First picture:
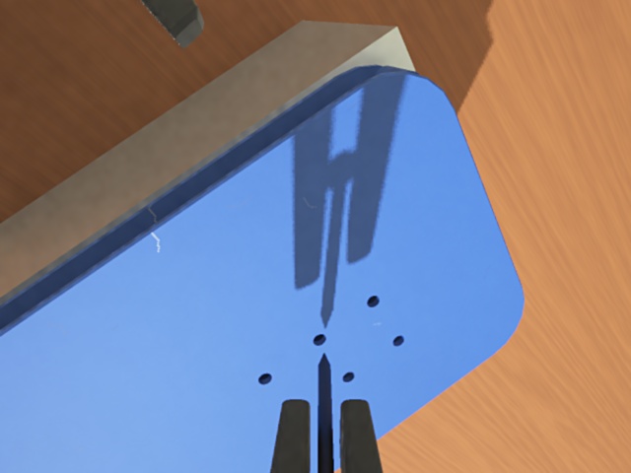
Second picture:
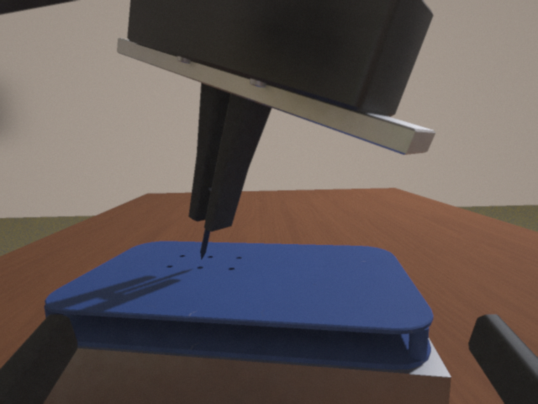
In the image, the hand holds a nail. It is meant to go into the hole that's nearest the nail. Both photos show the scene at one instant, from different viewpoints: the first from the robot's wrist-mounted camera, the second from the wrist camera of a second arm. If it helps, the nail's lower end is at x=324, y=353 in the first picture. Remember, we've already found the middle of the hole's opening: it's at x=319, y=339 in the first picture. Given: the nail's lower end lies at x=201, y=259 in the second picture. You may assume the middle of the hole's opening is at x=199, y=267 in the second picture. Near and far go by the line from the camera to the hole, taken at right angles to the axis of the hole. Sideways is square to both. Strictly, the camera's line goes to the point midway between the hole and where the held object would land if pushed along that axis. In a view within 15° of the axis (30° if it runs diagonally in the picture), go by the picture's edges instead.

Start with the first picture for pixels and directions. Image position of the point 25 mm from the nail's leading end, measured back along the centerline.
x=325, y=462

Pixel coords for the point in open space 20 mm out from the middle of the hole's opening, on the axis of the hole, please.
x=360, y=410

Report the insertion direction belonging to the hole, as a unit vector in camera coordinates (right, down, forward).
[-0.34, -0.40, 0.85]

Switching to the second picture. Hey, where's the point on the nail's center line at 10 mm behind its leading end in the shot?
x=205, y=238

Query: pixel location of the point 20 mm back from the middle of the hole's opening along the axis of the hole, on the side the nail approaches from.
x=197, y=220

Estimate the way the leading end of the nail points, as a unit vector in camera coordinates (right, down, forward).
[-0.25, 0.90, 0.36]

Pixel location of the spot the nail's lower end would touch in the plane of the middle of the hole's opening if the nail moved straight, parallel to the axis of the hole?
x=201, y=267

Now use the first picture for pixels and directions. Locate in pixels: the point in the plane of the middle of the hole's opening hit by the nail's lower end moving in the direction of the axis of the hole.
x=318, y=343

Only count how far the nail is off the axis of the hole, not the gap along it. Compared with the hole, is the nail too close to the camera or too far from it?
Too far

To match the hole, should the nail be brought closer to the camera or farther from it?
Closer

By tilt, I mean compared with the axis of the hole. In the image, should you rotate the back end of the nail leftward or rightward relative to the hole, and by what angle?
Rightward, 17.9°

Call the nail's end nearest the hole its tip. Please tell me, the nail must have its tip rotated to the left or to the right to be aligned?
To the left.

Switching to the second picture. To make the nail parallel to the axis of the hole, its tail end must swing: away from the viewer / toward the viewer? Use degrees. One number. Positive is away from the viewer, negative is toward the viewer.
+15.3

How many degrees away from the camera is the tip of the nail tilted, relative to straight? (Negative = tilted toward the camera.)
15.3°
